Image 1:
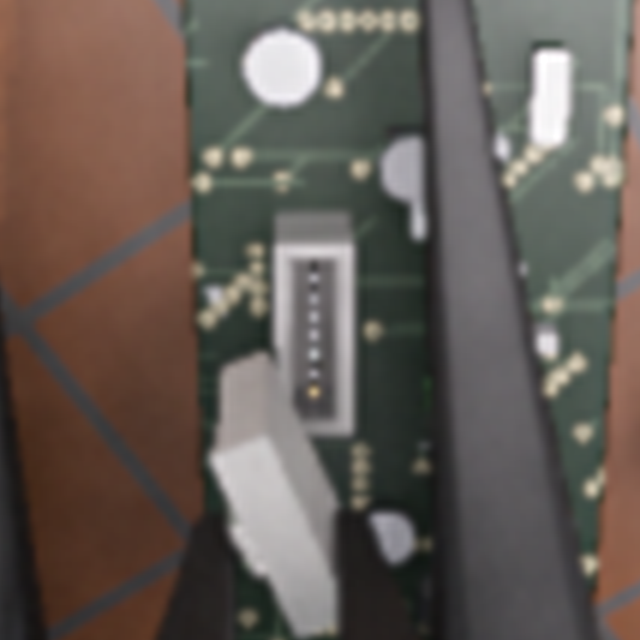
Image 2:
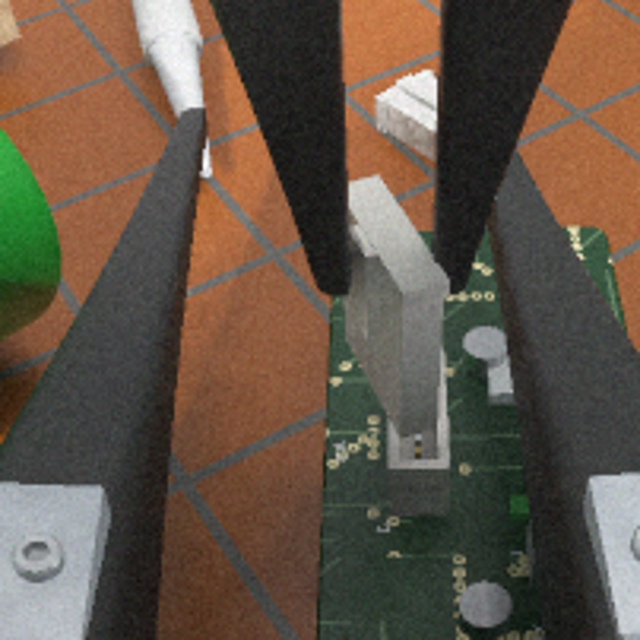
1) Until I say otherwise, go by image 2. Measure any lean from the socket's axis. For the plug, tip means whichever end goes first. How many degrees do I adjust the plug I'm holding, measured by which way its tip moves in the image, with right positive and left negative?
2°

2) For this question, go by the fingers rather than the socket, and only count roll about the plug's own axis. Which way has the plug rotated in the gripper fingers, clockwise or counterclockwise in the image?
Counterclockwise

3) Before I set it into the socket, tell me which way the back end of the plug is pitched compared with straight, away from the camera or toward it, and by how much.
Away from the camera by 2°

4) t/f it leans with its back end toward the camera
false

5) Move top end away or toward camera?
toward

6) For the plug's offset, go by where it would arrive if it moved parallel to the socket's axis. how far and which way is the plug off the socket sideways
3.2 mm left

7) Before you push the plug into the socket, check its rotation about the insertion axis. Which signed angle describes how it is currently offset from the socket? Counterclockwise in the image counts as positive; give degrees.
+22°

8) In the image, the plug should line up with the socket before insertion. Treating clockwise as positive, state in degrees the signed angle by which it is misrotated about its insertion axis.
-22°

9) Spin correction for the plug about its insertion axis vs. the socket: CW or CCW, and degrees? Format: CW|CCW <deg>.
CW 22

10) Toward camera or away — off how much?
5.3 mm toward the camera.
